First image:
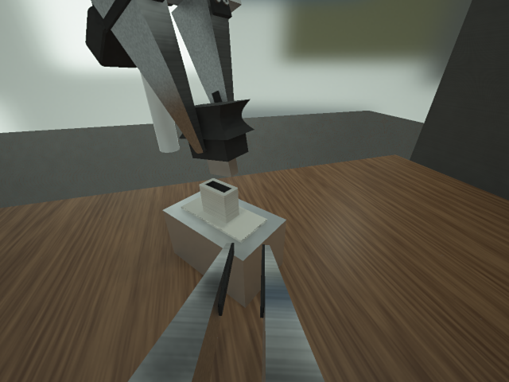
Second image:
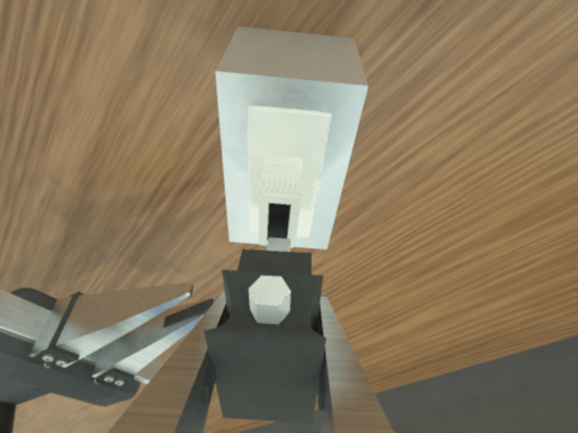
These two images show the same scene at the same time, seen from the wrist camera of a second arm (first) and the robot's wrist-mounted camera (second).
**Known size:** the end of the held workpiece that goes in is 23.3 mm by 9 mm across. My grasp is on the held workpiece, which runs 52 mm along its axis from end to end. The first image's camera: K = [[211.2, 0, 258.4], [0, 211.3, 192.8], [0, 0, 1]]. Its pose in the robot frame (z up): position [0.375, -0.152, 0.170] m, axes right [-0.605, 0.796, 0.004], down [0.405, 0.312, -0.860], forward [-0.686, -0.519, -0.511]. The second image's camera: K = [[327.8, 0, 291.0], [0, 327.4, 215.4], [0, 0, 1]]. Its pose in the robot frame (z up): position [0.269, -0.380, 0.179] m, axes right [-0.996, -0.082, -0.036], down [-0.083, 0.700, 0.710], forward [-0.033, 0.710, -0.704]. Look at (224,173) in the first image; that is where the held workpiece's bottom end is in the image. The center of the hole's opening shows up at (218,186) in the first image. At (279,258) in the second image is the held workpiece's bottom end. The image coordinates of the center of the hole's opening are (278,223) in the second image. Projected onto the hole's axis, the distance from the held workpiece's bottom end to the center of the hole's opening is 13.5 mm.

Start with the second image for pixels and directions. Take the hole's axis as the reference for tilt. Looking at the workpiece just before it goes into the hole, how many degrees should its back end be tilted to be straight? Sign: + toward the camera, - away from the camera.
-8°
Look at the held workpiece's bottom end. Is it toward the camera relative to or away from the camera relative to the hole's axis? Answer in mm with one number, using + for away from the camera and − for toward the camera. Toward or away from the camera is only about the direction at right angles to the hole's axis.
7.0
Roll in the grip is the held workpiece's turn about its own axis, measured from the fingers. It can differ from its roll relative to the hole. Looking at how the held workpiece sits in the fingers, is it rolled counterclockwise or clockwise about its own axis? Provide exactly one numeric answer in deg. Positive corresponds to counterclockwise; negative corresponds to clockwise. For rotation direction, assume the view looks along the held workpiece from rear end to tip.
0
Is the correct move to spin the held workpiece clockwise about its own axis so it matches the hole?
yes
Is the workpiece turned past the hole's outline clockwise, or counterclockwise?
counterclockwise
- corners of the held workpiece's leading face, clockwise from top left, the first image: (211,174), (218,170), (237,173), (230,177)
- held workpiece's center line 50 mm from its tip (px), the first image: (210,108)
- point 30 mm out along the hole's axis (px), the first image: (214,152)
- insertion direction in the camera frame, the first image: [0.00, 0.86, 0.51]
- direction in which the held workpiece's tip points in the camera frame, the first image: [0.12, 0.89, 0.44]
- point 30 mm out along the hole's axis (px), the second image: (273,282)
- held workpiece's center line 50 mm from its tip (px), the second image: (267,375)
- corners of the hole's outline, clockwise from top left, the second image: (268,202), (291,204), (287,241), (266,240)
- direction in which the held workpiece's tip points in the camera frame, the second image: [0.04, -0.60, 0.80]
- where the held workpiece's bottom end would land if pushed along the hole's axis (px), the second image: (281,234)
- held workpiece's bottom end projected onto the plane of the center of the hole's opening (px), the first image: (225,188)
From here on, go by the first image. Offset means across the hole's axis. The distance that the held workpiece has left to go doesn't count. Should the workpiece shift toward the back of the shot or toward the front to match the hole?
Toward the back
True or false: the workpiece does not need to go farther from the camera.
False
